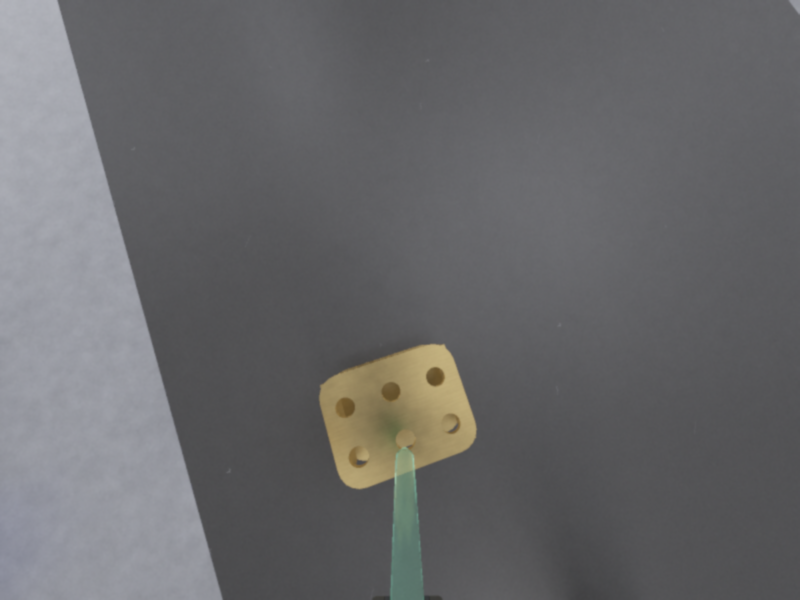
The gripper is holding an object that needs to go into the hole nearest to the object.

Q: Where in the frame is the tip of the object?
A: (404, 448)
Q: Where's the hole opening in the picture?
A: (405, 440)
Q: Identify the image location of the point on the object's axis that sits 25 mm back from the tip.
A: (405, 472)
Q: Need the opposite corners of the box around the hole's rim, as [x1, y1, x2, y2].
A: [395, 429, 415, 450]
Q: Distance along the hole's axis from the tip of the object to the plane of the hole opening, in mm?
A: 2 mm
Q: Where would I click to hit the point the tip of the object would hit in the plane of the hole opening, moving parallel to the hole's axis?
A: (404, 447)
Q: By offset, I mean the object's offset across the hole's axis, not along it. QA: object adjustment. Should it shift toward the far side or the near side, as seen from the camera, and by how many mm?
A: Near side, 4 mm
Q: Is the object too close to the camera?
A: No.
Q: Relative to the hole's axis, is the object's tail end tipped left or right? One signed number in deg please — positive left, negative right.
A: 5
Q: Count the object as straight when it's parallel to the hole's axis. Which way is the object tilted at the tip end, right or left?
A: Right
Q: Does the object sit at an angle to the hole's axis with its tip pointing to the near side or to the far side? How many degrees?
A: 9° to the near side
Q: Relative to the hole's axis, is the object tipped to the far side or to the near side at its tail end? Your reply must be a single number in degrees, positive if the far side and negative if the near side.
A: 9
